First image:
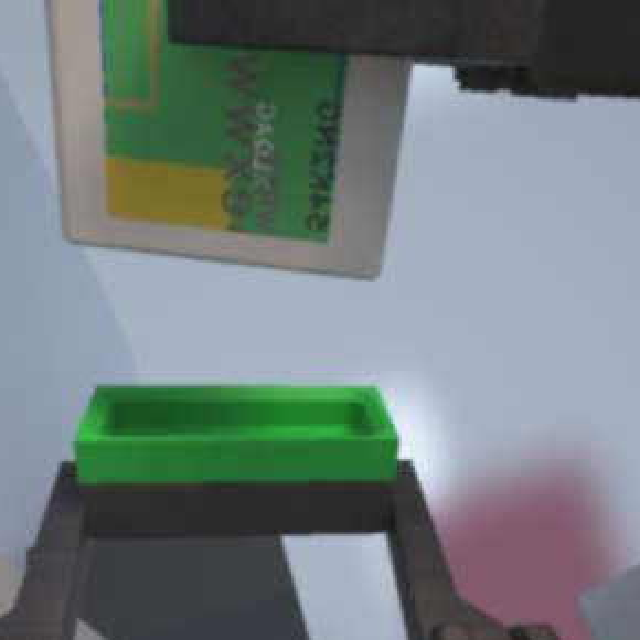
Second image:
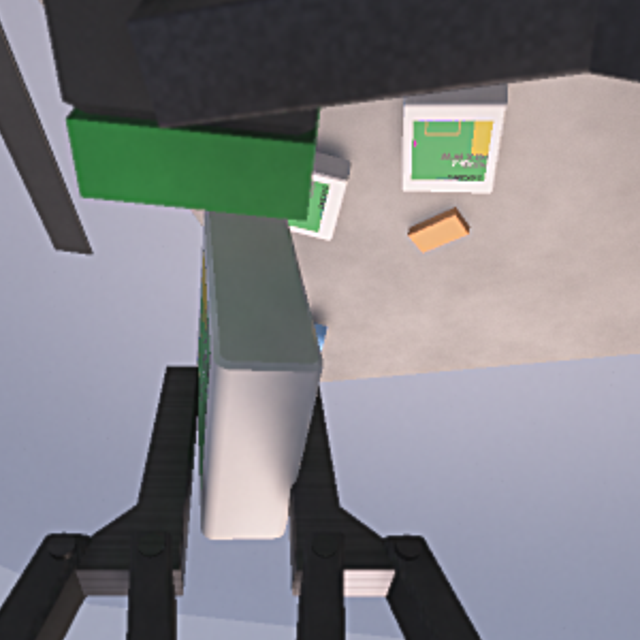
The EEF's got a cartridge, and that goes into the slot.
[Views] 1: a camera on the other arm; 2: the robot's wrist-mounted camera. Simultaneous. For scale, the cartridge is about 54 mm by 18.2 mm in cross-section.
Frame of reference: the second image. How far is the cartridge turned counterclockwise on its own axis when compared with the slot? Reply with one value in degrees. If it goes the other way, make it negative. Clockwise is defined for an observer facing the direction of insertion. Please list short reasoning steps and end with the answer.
Across its leading end, its midline runs from [213, 271] to [298, 275]
Matched to the slot, that would run from [214, 266] to [299, 280]
So it's rolled about 12° clockwise
=> -12

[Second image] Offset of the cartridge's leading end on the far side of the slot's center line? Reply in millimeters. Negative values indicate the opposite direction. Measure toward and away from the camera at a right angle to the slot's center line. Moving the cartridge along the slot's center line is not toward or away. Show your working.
The second image: leading end at [256, 273], slot at [231, 101]
The first image: leading end at [227, 256], slot at [239, 410]
Let g be the gap along the axis, d the offset away from the second image's camera, and s the offset to the right in the second image
s ≈ 4.6 mm
In the second image it looks 28.8 mm out along the axis: 0.93 g - 0.37 d + 0.01 s = 28.8
In the first image it looks -1.6 mm across the axis (right is positive): -0.99 d - 0.12 s = -1.6
Solving: g = 31.3 mm, d = 1.1 mm
=> 1.1

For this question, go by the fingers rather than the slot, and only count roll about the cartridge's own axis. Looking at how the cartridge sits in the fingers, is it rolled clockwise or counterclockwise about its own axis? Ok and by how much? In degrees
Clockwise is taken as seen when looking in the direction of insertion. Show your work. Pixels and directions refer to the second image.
Across its leading end, its midline runs from [213, 271] to [298, 275]
Square in the fingers, that would run from [213, 268] to [299, 277]
So it's rolled about 5° clockwise
=> clockwise, 5 degrees

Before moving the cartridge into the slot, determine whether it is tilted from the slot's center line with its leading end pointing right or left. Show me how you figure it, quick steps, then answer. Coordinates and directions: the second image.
Leading end at [256, 273]
30 mm back along its center line: [242, 390]
If it were straight, that would be at [253, 385]
The difference has a component of 10.5 px left
At about 4.51 px/mm, that's 10.5 / 4.51 = 2.3 mm
Its tail end leans asin(2.3 / 30) = 4° that way, so its leading end points right
=> right

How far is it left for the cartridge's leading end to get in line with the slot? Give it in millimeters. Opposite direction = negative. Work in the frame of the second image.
4.6

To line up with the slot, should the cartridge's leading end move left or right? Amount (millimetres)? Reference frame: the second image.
left, 4.6 mm

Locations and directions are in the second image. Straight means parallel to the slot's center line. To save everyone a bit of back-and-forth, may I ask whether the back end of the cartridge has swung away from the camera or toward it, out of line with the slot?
Toward

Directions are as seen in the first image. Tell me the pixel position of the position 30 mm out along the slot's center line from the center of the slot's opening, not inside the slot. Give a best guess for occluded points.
[237, 258]

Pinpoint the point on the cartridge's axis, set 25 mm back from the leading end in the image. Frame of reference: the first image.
[234, 86]

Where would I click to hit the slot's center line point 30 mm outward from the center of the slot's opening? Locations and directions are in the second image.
[231, 269]

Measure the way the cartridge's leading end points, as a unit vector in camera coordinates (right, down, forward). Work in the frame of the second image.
[0.14, -0.70, -0.70]

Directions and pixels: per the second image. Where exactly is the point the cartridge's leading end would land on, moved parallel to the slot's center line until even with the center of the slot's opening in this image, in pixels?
[262, 100]

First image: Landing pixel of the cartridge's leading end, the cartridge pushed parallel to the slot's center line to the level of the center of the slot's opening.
[231, 419]
